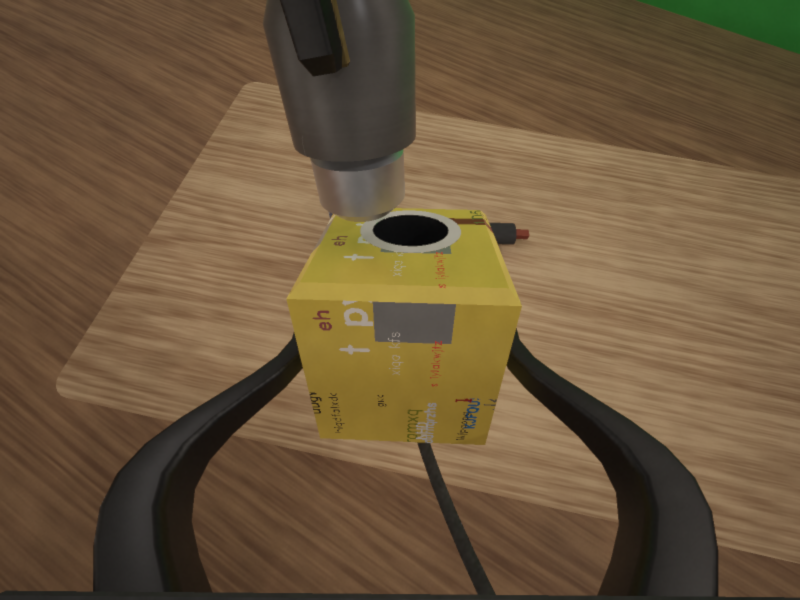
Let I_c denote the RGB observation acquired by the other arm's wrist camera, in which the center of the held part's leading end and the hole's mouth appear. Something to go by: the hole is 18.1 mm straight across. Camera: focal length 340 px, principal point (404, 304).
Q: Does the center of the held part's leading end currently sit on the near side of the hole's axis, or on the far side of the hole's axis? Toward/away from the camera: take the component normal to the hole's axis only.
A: near side

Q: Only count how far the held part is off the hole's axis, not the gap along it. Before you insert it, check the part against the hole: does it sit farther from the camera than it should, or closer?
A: Closer

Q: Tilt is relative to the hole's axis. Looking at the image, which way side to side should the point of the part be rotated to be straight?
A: Left

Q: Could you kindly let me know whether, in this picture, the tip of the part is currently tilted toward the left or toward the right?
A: The tip is tilted toward the right.

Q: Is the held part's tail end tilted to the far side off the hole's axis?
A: no

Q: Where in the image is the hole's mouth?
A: (410, 229)

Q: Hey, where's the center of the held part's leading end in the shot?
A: (364, 206)

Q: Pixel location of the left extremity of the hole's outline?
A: (372, 229)

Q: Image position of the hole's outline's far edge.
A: (408, 214)

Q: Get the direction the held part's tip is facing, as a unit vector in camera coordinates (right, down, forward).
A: [0.03, 0.71, 0.70]

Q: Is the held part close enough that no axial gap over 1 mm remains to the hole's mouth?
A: no

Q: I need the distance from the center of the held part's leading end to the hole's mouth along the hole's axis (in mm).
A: 7.5

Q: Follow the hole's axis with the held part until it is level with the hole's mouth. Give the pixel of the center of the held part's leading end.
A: (366, 239)
